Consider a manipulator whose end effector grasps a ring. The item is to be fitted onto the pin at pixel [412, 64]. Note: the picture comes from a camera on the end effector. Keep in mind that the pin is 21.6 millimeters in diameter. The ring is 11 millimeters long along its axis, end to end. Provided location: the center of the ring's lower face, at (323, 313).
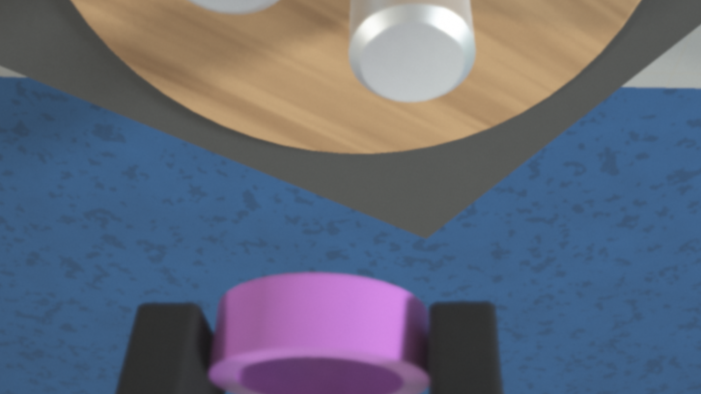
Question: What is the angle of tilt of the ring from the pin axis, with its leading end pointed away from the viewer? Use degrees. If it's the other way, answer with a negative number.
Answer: -8.5
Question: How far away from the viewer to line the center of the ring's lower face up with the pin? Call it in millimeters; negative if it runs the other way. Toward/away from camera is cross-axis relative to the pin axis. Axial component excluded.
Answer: -15.7
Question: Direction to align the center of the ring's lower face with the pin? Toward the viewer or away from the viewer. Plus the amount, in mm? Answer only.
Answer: 15.7 mm toward
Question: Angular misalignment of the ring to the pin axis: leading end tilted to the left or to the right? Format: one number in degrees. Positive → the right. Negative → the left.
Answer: 0.5
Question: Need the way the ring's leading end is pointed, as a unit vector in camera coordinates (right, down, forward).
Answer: [0.02, -0.88, 0.48]
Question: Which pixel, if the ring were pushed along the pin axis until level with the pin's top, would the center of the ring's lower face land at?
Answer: (333, 128)
